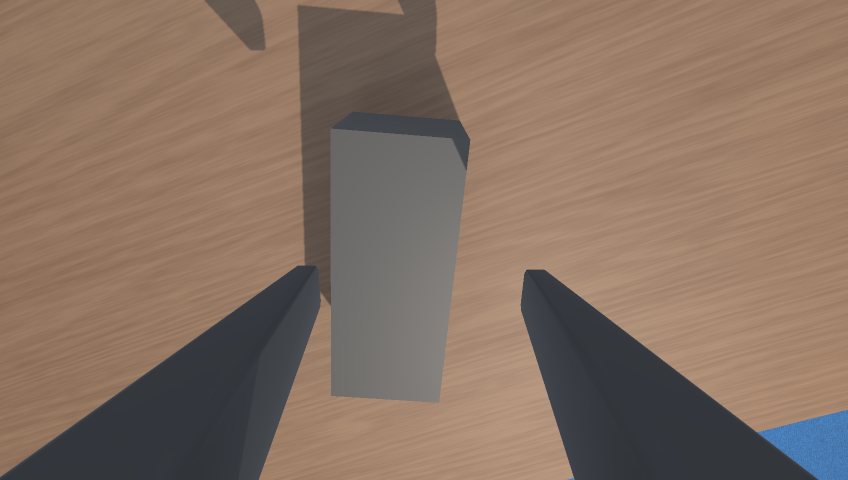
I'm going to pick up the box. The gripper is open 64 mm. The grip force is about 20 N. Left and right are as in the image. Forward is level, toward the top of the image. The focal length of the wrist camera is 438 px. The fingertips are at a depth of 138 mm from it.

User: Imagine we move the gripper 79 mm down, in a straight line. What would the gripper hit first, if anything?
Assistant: The box

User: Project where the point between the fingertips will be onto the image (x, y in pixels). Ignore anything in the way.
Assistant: (422, 208)

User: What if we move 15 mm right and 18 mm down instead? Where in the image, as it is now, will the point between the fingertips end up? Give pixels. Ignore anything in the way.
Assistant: (463, 262)

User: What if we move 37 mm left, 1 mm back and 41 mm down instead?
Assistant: (330, 239)
